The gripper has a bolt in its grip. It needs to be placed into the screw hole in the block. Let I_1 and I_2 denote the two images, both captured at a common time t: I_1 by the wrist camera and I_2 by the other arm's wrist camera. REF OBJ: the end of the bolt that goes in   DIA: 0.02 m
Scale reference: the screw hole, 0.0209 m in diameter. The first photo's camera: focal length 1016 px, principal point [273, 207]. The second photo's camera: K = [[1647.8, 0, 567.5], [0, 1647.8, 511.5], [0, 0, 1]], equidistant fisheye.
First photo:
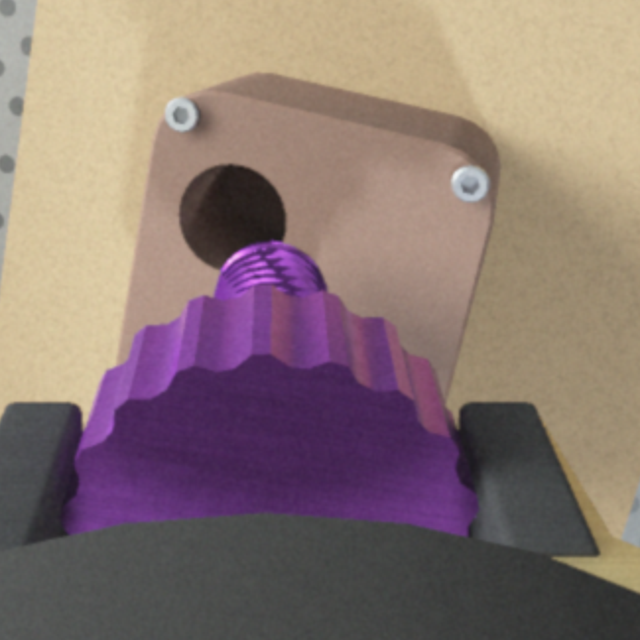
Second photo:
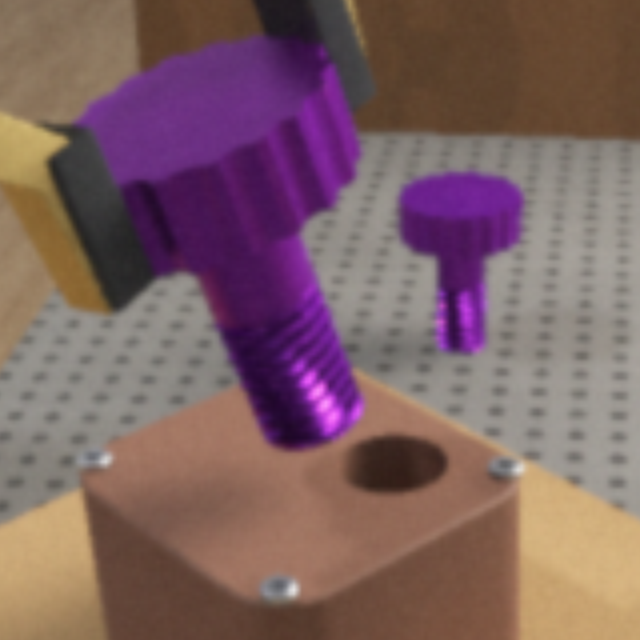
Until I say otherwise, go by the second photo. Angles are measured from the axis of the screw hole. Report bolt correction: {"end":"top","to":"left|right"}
{"end":"top","to":"right"}
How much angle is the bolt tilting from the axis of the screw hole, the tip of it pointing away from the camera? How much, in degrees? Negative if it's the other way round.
+5
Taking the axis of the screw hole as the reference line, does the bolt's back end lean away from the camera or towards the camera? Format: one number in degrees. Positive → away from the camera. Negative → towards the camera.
-5
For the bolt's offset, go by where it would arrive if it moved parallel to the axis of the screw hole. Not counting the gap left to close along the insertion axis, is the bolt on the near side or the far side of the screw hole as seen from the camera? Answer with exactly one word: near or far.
near
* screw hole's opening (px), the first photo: [232, 219]
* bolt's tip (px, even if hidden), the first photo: [271, 291]
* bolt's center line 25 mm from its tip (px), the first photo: [271, 363]
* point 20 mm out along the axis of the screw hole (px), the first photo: [198, 246]
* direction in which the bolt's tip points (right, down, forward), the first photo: [0.00, -0.36, 0.93]
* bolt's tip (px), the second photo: [313, 419]
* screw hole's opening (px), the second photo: [392, 463]
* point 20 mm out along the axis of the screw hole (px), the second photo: [388, 368]
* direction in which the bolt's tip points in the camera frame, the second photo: [0.22, 0.73, 0.64]
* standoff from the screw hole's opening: 11.3 mm
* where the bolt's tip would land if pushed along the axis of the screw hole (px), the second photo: [316, 472]
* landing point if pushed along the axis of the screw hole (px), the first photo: [285, 273]
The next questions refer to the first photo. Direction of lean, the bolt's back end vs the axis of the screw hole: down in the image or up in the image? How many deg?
8° down
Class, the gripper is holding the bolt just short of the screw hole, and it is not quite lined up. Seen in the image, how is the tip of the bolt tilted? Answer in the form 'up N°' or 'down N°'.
up 8°
